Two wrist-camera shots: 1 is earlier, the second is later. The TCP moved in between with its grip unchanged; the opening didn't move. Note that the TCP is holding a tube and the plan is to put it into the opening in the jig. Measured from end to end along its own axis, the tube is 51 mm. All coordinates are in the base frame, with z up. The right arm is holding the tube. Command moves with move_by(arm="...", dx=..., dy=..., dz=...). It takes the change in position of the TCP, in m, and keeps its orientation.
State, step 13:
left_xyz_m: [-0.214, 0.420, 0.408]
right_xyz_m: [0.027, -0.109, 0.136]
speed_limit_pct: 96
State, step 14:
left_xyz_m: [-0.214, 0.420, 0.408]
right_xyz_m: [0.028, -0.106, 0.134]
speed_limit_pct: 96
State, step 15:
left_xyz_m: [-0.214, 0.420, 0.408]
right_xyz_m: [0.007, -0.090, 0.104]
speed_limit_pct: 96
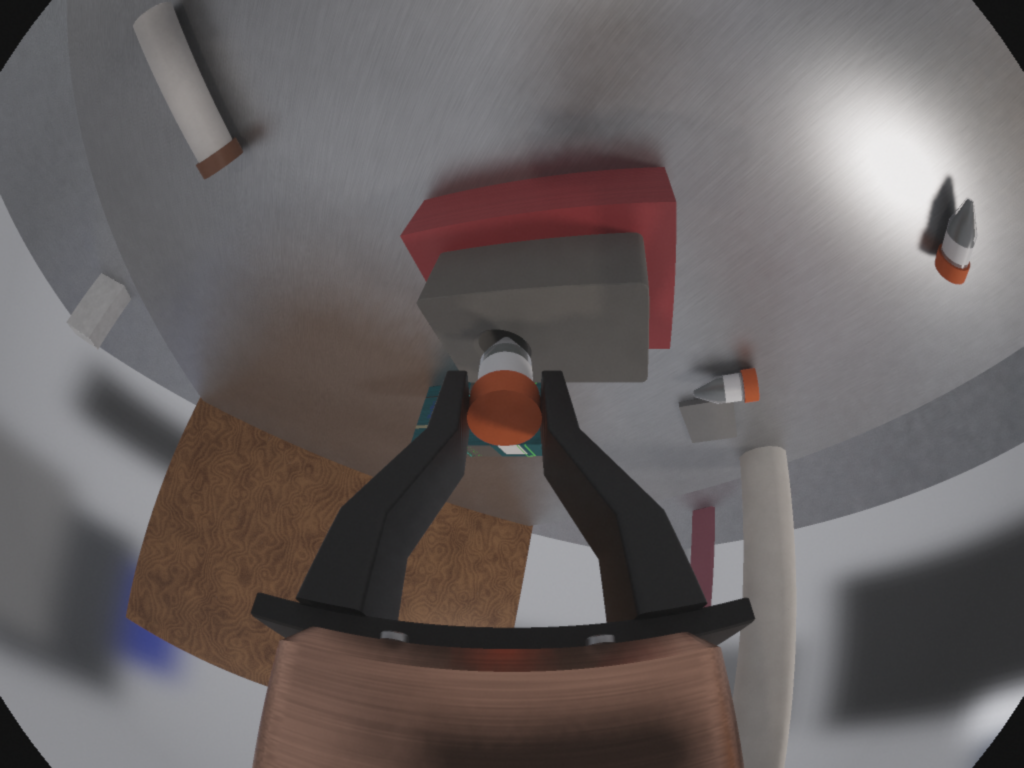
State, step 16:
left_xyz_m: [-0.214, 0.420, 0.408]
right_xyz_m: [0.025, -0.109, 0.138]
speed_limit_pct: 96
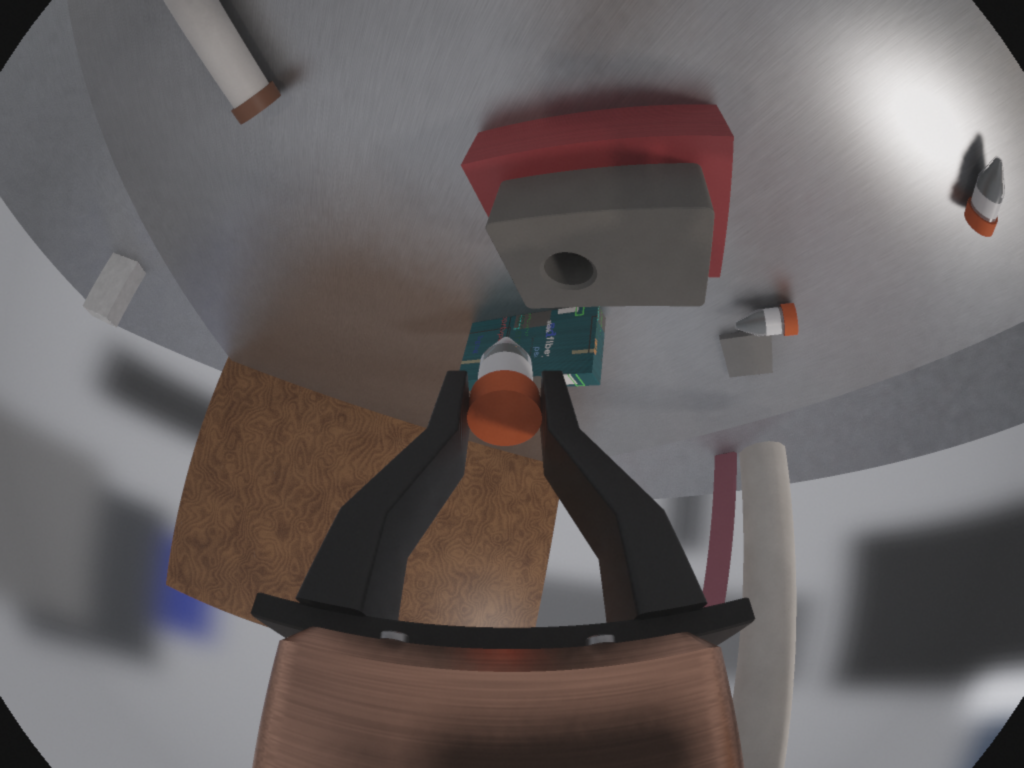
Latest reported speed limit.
96%
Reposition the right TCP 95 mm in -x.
move_by(arm="right", dx=-0.095, dy=0.000, dz=0.000)
